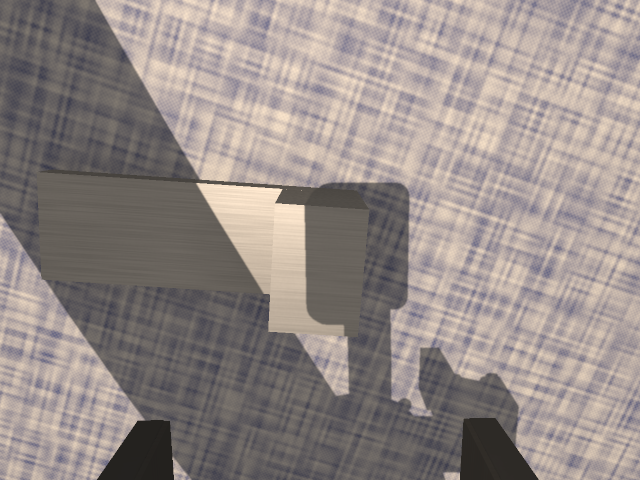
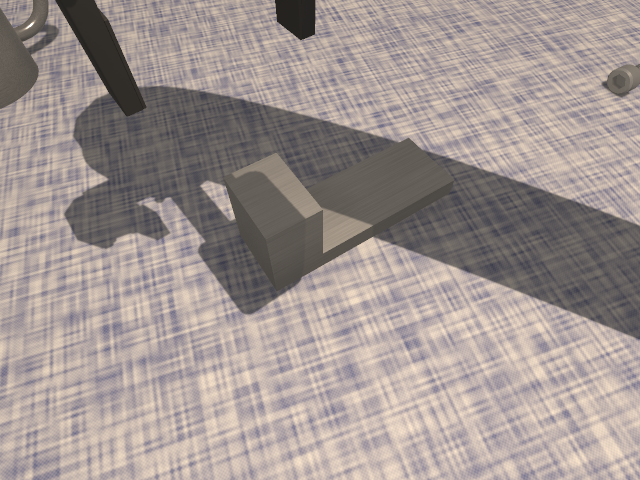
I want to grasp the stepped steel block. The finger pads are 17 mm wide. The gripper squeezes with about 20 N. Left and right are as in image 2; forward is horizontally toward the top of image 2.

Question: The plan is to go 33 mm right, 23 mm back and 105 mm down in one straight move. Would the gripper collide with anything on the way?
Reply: Yes.
